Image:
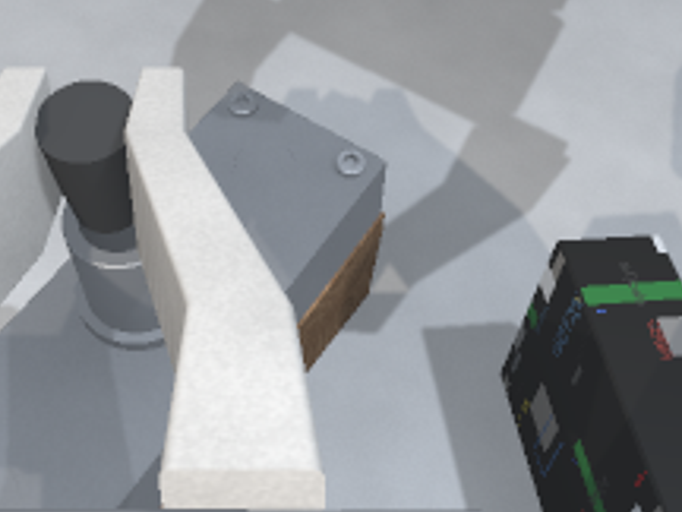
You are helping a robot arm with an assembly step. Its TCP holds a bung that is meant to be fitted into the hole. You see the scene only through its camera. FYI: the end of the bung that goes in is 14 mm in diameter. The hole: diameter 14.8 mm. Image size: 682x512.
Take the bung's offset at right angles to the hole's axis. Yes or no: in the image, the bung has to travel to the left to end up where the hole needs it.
No
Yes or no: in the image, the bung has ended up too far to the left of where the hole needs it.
Yes
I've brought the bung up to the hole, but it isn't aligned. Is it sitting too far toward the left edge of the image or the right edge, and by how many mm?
The left edge, 1.4 mm
